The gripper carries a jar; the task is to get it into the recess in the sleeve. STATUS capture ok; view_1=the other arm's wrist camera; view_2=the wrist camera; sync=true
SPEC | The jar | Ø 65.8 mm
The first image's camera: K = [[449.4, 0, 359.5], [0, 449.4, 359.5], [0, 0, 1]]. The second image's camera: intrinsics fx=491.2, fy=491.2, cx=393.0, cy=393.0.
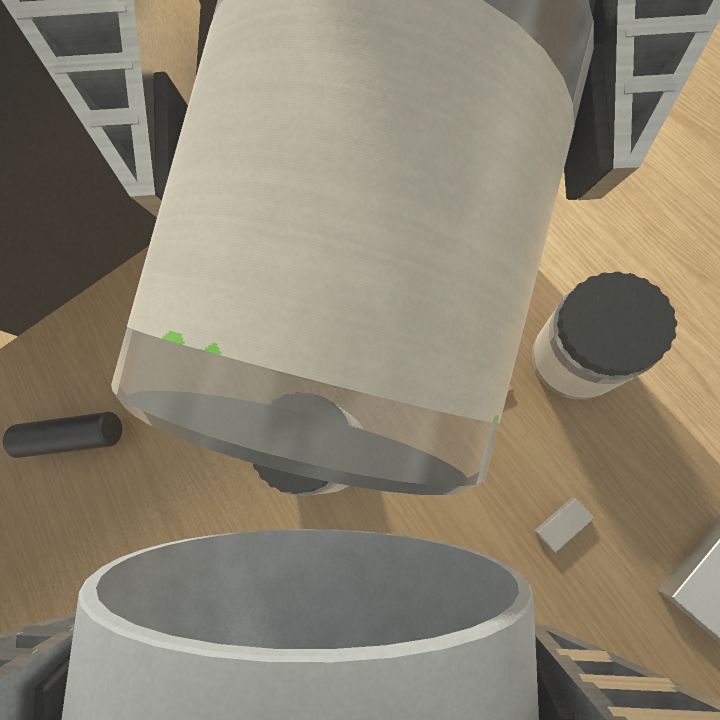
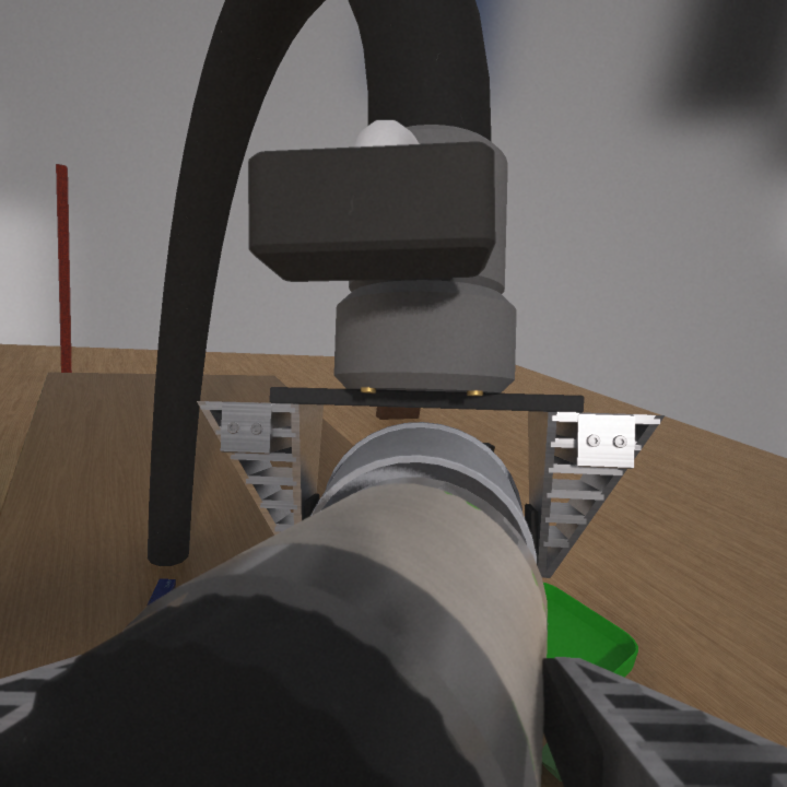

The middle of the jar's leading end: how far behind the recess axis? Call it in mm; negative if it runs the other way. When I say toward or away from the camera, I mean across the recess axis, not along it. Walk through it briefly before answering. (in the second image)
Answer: The second image: leading end at (421, 596), recess at (416, 569)
The first image: leading end at (304, 433), recess at (316, 565)
Let g be the gap along the axis, d the offset away from the second image's camera, and s the offset to the right in the second image
s ≈ 2.1 mm
In the second image it looks 6.7 mm out along the axis: 0.5 g + 0.86 d - 0.01 s = 6.7
In the first image it looks 22.2 mm out along the axis: 0.97 g + 0.23 d + 0.04 s = 22.2
Solving: g = 24.3 mm, d = -6.3 mm
Answer: -6.3
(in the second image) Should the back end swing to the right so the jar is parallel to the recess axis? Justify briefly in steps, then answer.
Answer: Leading end at (421, 596)
50 mm back along its center line: (345, 713)
If it were straight, that would be at (409, 766)
The difference has a component of 69.1 px to the left
At about 5.77 px/mm, that's 69.1 / 5.77 = 12.0 mm
Its back end leans asin(12.0 / 50) = 14° that way, so its leading end points to the right
Answer: Yes
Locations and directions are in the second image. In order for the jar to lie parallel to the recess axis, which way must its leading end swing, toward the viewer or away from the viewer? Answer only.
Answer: Toward
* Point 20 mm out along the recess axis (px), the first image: (320, 456)
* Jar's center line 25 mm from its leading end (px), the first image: (339, 303)
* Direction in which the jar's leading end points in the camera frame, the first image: [-0.25, 0.97, -0.03]
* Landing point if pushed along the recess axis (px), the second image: (424, 552)
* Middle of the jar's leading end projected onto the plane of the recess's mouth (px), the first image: (297, 573)
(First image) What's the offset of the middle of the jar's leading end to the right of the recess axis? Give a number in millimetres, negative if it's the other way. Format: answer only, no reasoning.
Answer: -3.3
